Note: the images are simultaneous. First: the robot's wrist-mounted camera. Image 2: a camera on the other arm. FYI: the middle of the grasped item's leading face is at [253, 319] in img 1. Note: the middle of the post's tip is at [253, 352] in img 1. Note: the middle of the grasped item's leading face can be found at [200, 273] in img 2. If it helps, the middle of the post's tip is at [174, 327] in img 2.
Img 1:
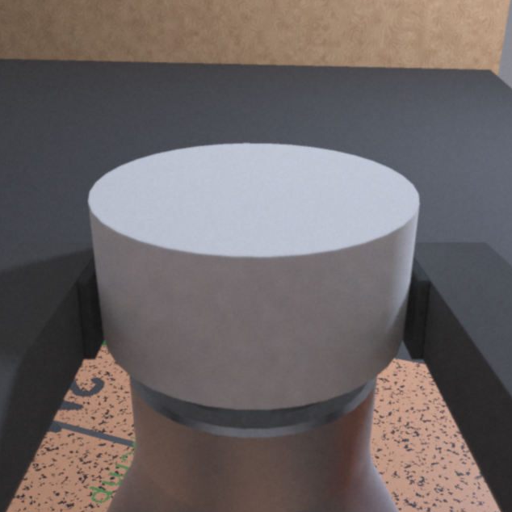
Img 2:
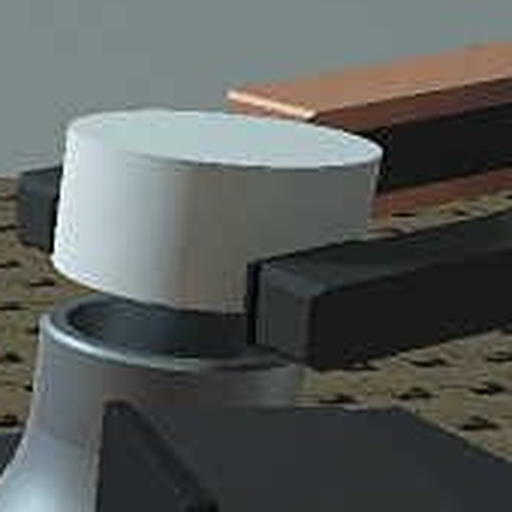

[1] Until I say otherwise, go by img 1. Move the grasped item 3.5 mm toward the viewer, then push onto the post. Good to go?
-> Not yet. That move goes the wrong way. Shift the grasped item 3.5 mm away from the viewer. Then slide it straight on.
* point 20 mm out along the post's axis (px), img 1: [253, 240]
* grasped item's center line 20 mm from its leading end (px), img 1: [253, 196]
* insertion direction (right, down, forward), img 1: [0.00, 0.89, 0.46]
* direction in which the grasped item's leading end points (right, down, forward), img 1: [0.00, 0.89, 0.46]
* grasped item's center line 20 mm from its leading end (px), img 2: [220, 145]
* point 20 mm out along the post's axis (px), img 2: [193, 200]
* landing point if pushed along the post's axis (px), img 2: [192, 325]
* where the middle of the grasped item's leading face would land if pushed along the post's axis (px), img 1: [253, 364]
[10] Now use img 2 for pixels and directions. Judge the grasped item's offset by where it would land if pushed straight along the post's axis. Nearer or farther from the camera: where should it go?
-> nearer
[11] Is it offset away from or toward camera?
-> Away
